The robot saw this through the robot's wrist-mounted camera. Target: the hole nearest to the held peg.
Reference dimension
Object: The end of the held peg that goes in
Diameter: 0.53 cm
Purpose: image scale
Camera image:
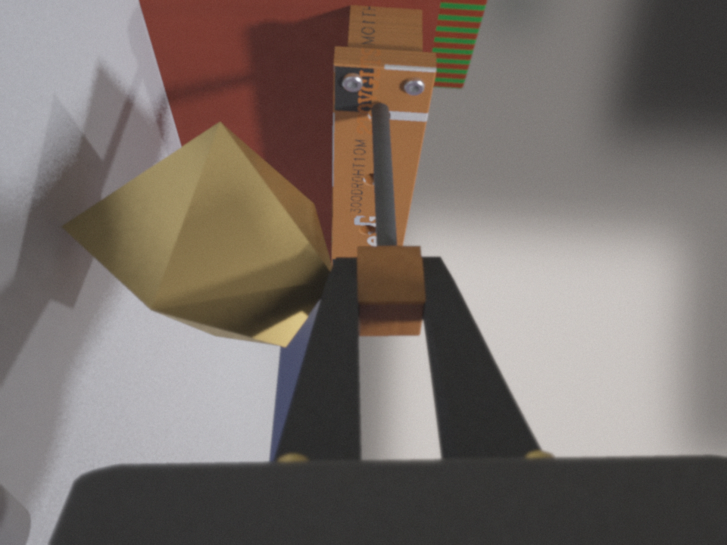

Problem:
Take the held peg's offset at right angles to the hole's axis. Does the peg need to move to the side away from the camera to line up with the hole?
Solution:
Yes
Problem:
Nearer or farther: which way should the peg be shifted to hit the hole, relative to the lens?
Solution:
Farther
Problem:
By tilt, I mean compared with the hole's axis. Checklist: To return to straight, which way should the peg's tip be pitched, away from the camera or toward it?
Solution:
The tip should be pitched 5.8° toward the camera.
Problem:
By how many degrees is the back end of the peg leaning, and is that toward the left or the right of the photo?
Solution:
3.1°, toward the right.
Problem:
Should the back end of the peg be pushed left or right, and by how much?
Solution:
Left, 3.1°
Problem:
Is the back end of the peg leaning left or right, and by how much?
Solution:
Right, 3.1°
